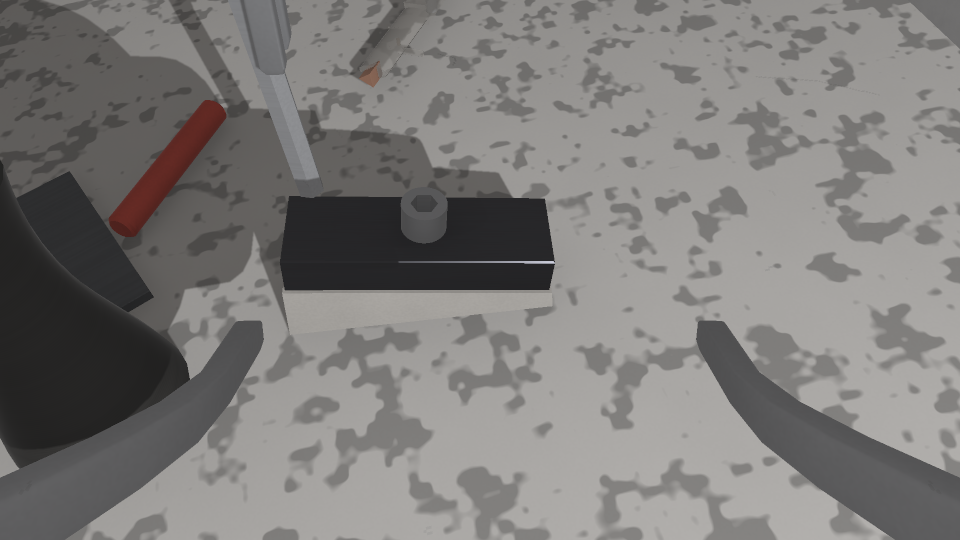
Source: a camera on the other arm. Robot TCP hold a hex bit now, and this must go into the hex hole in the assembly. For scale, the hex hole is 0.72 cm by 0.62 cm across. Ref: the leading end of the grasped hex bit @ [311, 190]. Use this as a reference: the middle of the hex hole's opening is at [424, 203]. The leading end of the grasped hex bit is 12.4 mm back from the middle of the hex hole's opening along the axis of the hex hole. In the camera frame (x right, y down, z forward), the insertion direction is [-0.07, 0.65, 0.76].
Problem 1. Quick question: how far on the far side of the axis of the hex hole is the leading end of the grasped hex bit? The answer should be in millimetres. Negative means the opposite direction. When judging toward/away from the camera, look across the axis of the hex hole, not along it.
-6.6
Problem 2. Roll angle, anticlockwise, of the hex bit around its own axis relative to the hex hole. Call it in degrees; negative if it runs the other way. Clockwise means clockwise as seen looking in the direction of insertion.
-17
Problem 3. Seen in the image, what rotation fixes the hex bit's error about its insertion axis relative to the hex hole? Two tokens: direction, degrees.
anticlockwise 17
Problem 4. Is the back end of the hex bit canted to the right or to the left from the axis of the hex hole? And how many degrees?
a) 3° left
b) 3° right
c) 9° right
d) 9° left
d
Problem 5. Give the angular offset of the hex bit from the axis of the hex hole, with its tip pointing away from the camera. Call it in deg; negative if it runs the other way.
-1
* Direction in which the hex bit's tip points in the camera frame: [0.09, 0.65, 0.76]
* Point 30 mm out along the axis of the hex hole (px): [426, 111]
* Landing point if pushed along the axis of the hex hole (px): [316, 225]
